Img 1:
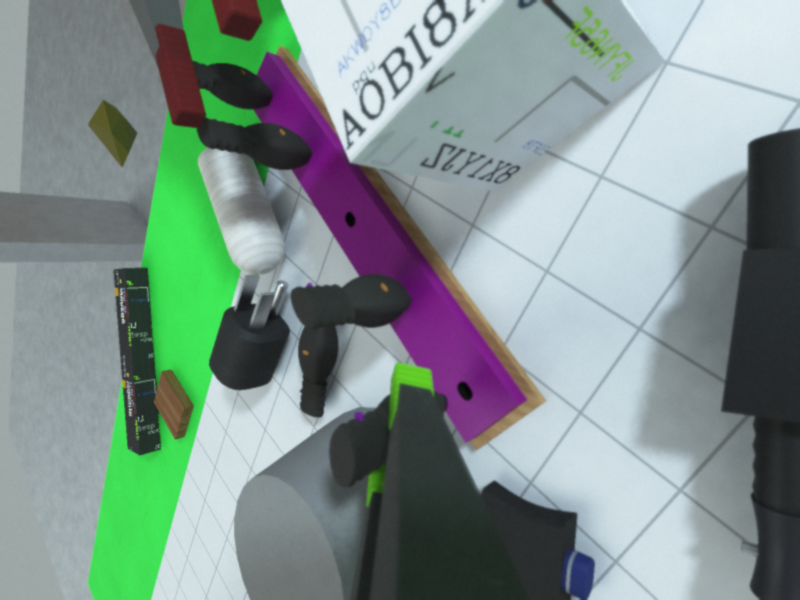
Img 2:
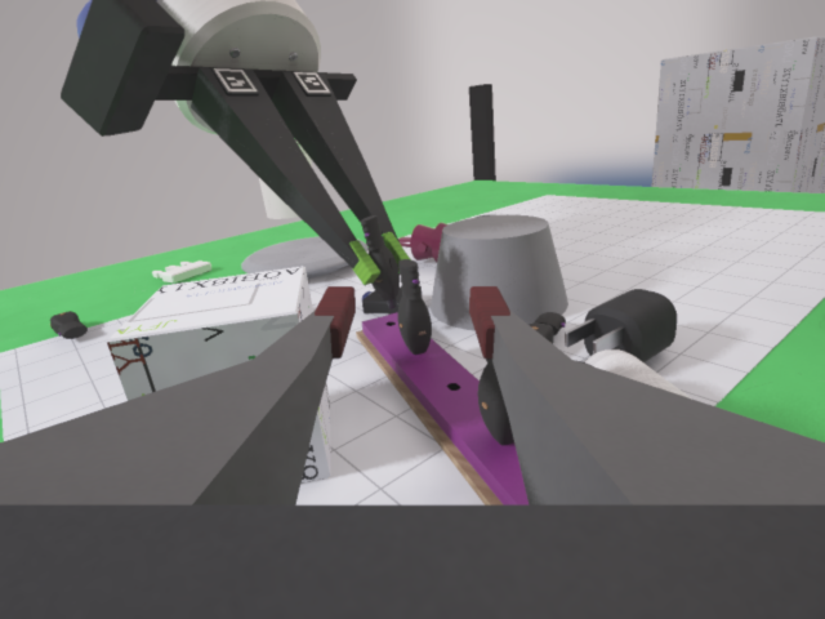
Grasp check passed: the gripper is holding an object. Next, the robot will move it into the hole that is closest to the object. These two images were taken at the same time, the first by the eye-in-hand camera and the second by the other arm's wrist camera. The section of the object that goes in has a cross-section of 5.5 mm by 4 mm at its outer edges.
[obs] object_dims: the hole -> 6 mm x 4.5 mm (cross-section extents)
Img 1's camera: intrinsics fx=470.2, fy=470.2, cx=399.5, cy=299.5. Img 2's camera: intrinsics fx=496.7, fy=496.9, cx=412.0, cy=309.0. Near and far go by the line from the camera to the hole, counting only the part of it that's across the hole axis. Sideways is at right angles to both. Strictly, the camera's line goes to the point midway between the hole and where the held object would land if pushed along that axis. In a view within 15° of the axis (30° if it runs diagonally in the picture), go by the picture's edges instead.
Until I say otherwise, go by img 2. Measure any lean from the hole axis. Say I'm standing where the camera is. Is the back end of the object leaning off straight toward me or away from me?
Away
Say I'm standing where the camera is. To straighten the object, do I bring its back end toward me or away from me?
Toward
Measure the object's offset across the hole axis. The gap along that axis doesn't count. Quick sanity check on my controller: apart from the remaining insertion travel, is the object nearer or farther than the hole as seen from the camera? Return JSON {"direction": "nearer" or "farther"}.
{"direction": "farther"}
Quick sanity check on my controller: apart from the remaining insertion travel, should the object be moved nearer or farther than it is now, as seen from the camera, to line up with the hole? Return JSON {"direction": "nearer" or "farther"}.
{"direction": "nearer"}
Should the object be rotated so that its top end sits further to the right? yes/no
yes
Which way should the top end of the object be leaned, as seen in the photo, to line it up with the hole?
Right
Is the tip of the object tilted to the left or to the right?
The tip is tilted to the right.
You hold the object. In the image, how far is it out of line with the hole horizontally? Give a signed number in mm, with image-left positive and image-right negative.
-2.5 mm
